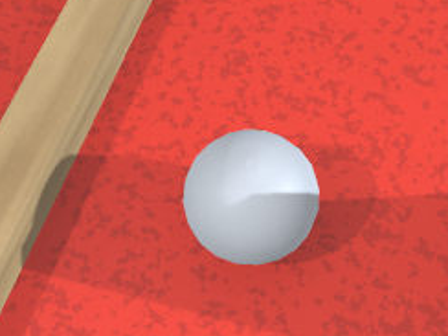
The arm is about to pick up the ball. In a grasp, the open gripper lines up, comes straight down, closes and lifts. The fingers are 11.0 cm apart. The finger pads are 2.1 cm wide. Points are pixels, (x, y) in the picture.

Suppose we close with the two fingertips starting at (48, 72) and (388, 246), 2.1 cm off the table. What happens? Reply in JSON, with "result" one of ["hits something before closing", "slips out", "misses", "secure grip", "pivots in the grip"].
{"result": "secure grip"}
